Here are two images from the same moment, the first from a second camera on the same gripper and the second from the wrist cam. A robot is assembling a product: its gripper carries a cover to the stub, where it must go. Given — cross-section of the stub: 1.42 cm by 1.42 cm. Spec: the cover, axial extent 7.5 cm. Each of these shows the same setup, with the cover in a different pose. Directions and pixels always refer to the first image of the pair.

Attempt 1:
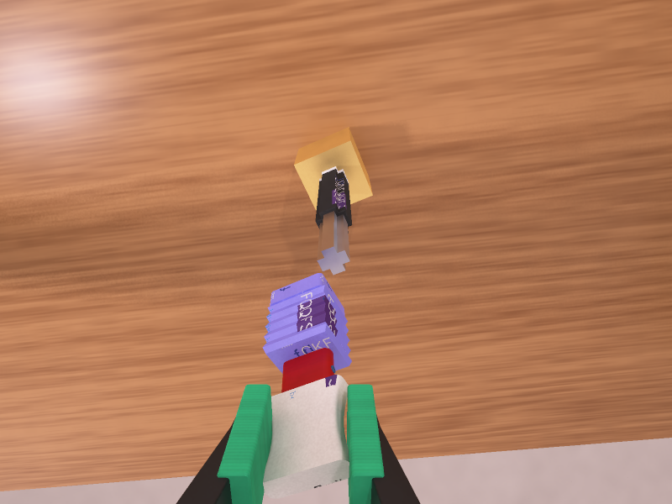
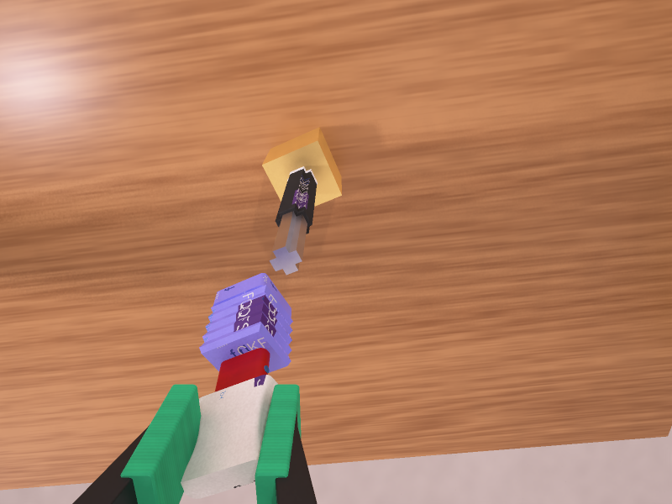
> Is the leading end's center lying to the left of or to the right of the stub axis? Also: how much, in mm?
left, 10 mm
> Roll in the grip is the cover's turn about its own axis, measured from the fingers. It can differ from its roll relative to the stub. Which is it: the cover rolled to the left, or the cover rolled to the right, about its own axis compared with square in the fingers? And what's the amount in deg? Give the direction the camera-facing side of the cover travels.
left, 25 degrees
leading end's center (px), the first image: [308, 301]

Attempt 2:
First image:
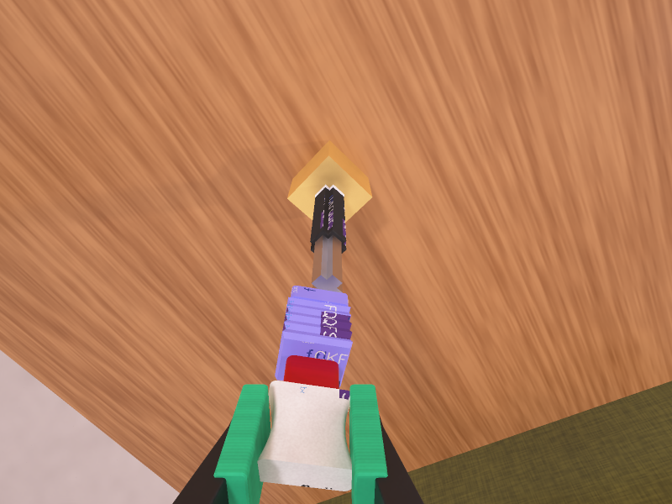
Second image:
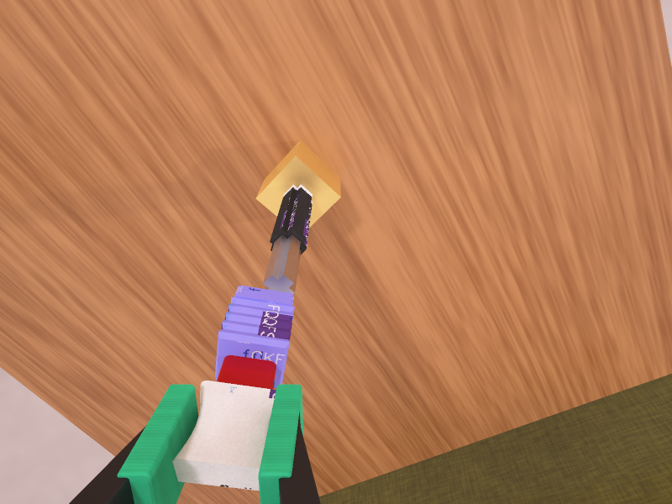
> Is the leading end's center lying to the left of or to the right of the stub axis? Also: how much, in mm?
left, 4 mm
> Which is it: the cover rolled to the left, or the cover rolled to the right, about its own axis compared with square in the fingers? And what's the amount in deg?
right, 11 degrees
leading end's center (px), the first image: [315, 311]

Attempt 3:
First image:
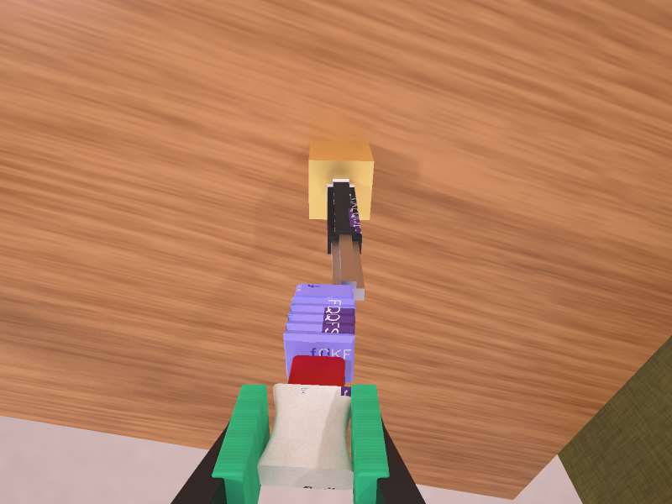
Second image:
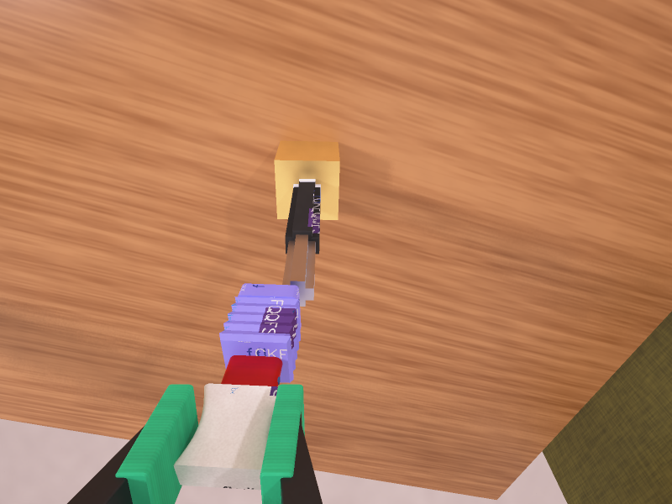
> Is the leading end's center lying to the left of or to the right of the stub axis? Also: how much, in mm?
left, 10 mm
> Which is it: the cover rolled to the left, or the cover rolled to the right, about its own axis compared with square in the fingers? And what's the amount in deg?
0 degrees
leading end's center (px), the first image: [325, 306]

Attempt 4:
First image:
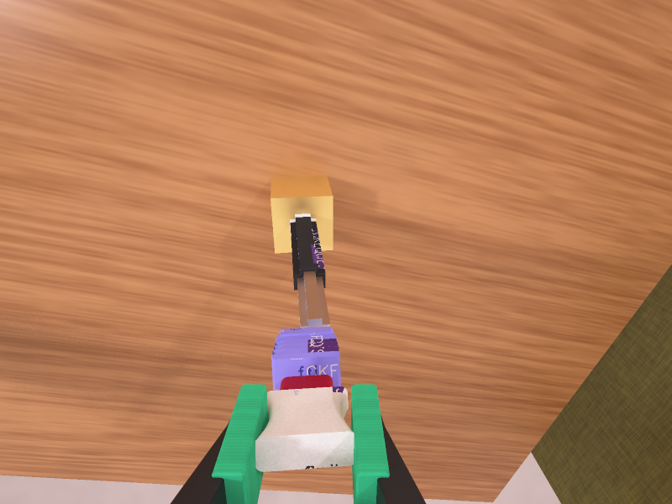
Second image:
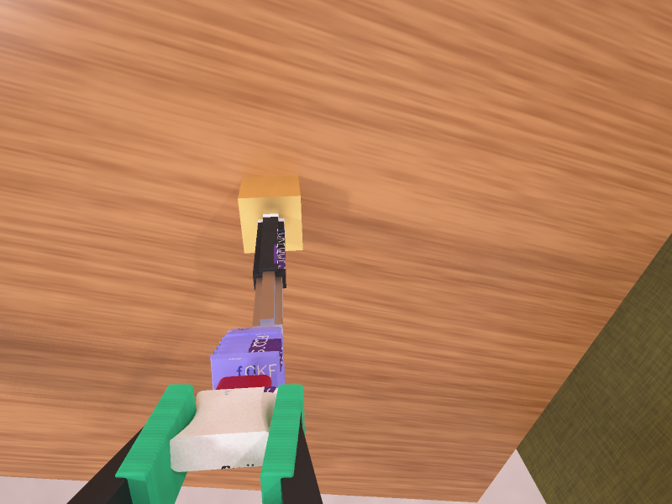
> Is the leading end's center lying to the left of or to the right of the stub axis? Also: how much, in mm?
left, 5 mm
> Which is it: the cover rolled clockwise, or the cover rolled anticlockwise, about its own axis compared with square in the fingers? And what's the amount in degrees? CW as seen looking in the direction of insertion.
anticlockwise, 2 degrees
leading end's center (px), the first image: [307, 353]

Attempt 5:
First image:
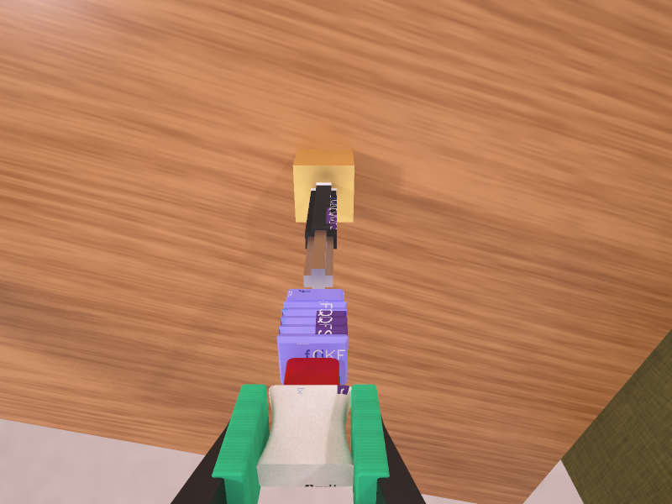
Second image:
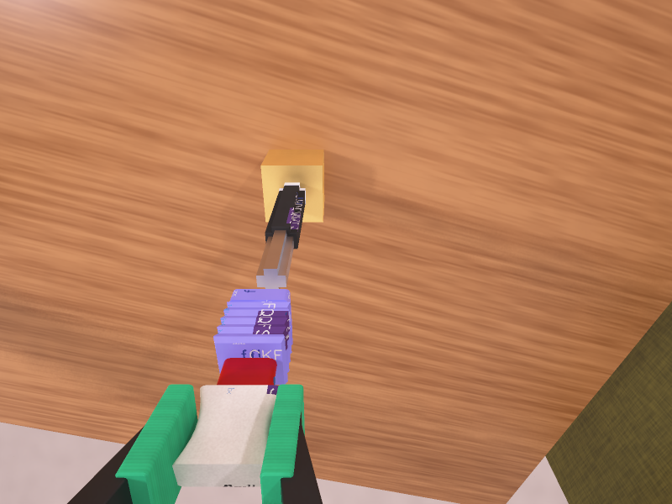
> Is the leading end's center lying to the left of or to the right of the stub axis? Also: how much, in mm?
0 mm
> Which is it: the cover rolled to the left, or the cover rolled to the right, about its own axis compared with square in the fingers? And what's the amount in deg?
0 degrees
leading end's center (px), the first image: [316, 311]

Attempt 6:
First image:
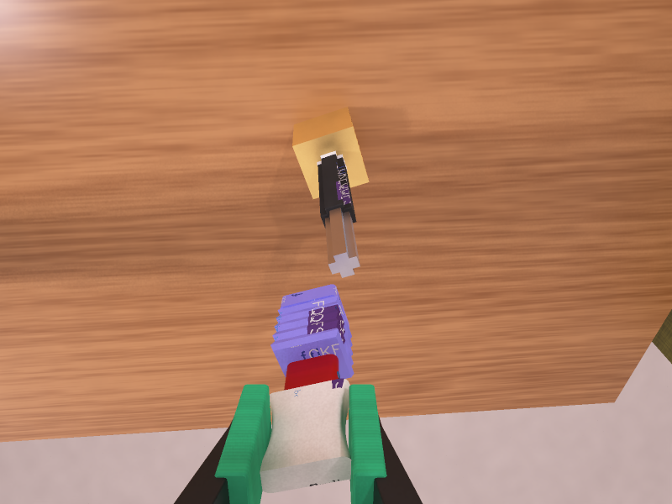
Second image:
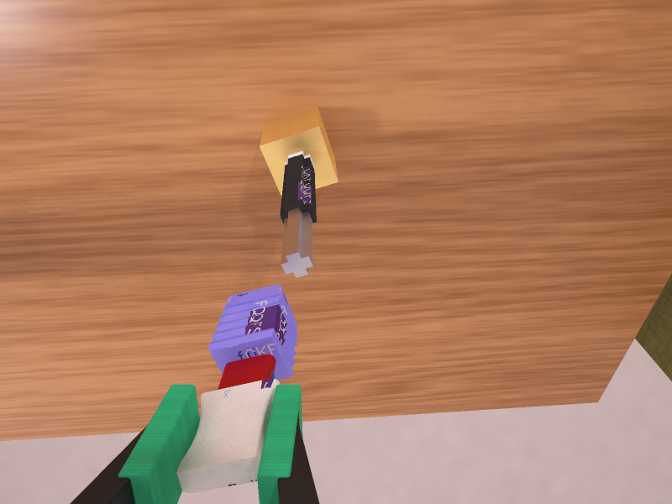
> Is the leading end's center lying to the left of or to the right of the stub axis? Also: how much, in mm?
left, 14 mm
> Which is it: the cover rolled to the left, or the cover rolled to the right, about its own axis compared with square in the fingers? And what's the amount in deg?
left, 16 degrees
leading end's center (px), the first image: [316, 311]
